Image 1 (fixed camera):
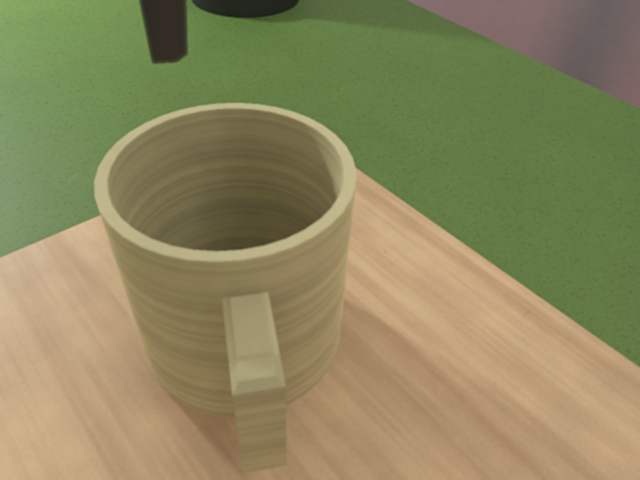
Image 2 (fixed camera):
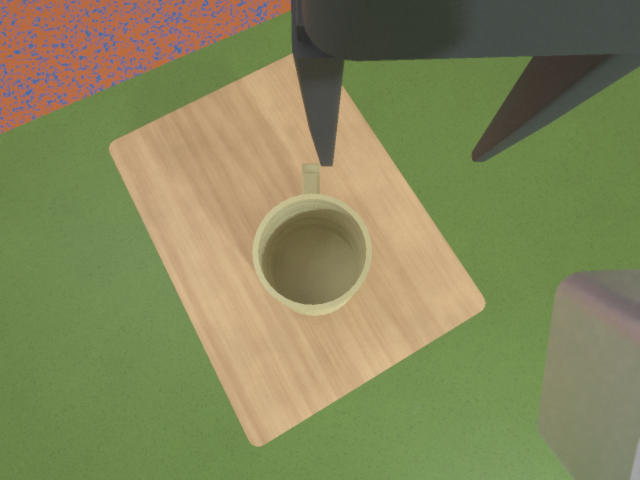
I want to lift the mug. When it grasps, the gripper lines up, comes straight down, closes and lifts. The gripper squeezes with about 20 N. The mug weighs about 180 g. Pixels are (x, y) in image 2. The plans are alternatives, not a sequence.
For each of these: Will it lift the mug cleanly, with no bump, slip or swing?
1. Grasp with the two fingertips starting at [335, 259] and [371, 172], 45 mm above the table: Yes.
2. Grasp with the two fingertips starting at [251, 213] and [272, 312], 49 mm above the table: No.
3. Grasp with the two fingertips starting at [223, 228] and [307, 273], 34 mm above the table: Yes.
